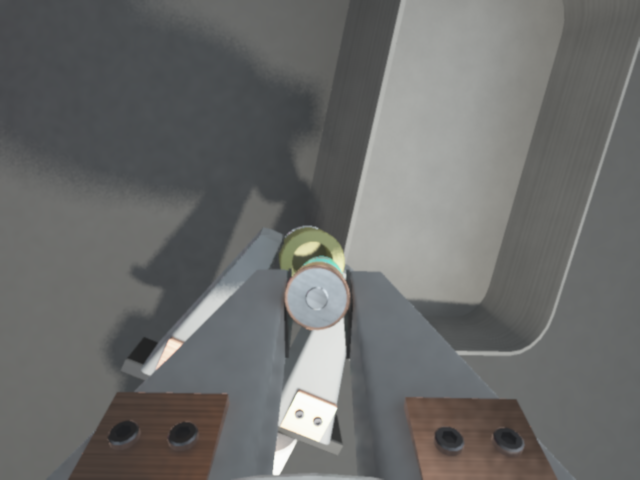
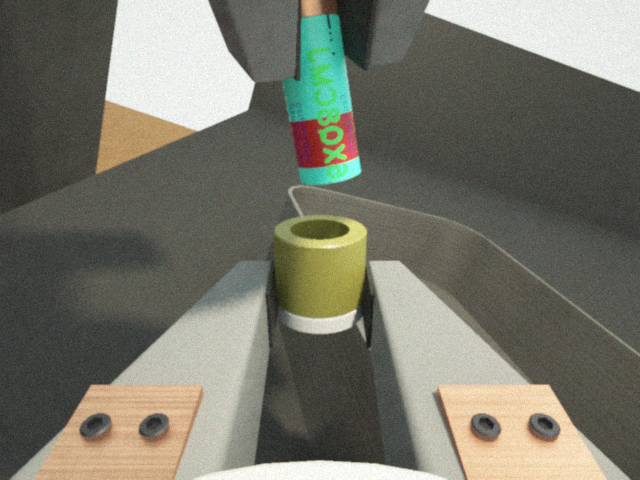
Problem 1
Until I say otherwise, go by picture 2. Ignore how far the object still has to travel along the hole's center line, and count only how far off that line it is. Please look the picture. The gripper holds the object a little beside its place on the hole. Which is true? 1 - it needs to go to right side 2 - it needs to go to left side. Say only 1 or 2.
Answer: 2
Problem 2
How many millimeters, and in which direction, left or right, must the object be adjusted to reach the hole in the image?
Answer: 2.6 mm, left
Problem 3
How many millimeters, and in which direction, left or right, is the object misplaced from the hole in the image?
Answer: 2.6 mm, right
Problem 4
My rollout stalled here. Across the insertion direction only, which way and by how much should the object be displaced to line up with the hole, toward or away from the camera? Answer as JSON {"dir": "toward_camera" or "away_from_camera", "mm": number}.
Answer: {"dir": "away_from_camera", "mm": 2.3}
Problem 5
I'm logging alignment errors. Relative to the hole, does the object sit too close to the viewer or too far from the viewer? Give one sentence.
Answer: It sits too close to the viewer.
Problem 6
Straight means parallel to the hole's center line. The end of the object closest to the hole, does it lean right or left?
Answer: It leans right.
